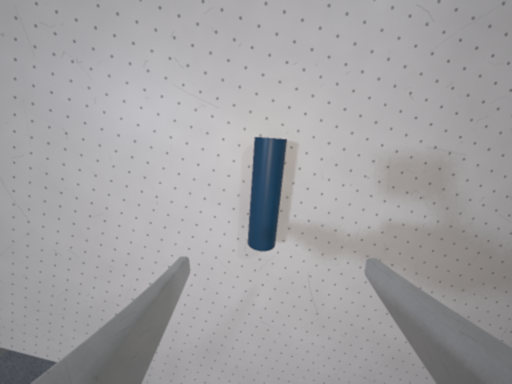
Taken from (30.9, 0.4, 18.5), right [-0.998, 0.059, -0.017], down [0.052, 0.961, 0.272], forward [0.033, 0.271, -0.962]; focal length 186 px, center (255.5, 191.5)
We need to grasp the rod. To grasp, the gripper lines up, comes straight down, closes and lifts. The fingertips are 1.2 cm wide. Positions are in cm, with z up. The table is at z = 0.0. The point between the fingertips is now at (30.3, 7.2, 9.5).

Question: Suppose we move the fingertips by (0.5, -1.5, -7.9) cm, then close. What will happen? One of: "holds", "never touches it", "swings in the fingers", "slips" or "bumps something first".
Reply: holds

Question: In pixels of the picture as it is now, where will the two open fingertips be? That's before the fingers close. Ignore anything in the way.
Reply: (211, 198) and (316, 198)

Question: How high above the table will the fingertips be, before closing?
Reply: 1.7 cm
